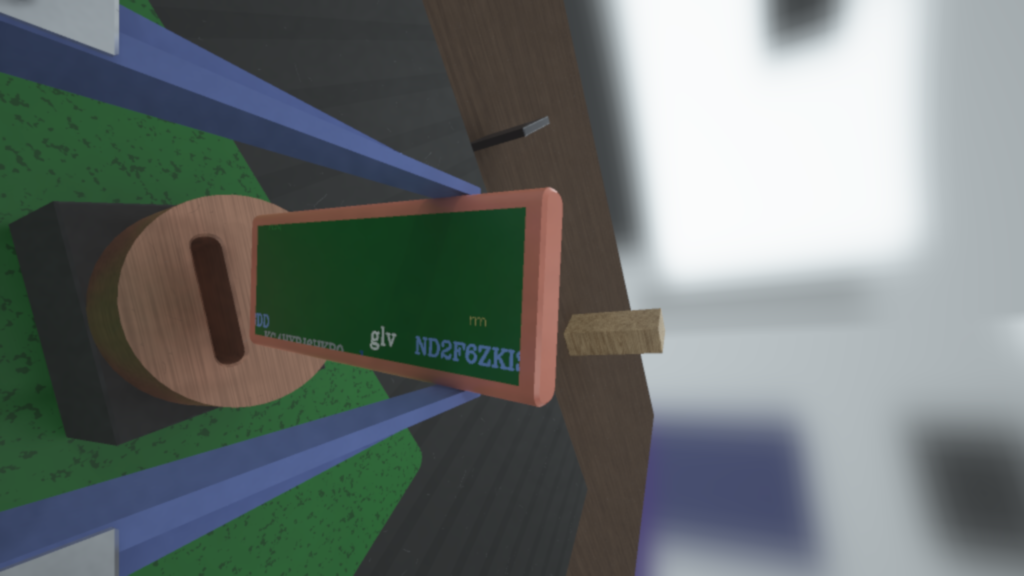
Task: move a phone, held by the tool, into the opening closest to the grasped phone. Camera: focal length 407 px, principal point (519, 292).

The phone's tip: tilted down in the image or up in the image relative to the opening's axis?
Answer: up

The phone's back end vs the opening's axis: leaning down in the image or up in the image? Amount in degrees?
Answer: 7.3° down

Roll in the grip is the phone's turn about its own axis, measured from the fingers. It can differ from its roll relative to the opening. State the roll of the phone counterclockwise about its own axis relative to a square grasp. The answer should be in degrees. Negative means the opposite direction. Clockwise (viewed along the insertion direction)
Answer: 0.0

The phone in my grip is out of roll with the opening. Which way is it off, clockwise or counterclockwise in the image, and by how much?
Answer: Clockwise, by 9.0°.

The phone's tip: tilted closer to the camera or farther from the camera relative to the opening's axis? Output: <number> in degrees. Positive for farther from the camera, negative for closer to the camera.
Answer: +5.8

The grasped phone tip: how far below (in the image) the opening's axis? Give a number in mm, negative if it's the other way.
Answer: -5

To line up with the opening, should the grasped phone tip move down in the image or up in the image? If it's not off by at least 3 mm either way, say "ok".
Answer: down

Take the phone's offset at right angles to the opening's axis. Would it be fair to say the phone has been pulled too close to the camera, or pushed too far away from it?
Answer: pushed

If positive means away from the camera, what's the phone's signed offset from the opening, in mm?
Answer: +7 mm
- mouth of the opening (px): (220, 300)
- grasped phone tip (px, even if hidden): (263, 280)
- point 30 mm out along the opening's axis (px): (265, 293)
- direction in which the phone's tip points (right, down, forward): [-0.85, -0.05, 0.52]
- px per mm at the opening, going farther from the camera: 2.7
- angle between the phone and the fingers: 87.6°
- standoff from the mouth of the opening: 20 mm
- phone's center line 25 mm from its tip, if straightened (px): (304, 272)
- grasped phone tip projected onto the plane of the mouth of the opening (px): (234, 285)
